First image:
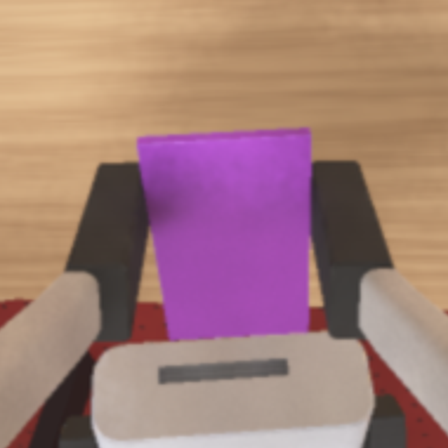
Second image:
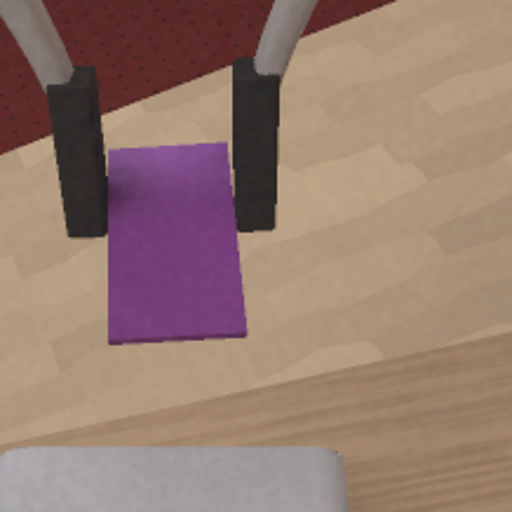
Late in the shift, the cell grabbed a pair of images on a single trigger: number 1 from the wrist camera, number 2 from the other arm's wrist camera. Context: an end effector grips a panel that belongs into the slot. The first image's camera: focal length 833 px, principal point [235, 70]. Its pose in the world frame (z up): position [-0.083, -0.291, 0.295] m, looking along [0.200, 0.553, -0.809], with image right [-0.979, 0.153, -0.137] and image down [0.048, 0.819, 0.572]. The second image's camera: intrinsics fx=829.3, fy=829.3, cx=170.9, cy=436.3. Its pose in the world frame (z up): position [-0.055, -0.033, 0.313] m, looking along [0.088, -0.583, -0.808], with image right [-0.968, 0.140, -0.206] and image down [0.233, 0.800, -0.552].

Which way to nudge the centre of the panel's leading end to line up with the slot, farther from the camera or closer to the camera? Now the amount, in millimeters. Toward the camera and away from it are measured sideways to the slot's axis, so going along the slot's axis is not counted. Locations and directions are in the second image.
4.9 mm farther

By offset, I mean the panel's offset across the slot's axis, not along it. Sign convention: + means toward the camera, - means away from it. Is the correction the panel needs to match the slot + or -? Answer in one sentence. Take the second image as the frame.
The correction is -.

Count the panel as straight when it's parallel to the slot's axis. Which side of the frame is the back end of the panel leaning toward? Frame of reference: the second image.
Left

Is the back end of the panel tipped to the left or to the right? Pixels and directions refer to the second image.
left

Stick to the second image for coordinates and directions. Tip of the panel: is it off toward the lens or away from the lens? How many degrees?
Toward the lens, 7°

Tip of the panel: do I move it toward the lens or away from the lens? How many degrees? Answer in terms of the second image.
Away from the lens, 7°

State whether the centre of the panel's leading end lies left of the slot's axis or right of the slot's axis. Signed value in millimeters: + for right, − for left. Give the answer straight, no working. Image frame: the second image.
+3.2

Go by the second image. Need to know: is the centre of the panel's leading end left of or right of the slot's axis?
Right

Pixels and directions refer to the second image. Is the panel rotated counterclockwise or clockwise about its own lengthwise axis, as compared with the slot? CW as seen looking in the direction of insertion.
Clockwise
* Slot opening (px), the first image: [223, 370]
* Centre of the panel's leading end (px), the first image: [238, 332]
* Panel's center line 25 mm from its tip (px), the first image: [233, 257]
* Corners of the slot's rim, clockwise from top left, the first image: [158, 366], [287, 357], [289, 375], [158, 384]
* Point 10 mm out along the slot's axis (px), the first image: [223, 351]
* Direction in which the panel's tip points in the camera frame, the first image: [0.05, 0.77, 0.64]
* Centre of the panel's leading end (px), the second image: [177, 338]
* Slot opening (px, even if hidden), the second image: [162, 475]
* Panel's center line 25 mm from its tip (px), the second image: [172, 248]
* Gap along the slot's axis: 28.4 mm
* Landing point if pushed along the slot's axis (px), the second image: [178, 466]
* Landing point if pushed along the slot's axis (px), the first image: [238, 389]

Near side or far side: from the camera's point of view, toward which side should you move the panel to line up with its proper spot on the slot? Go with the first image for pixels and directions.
Far side
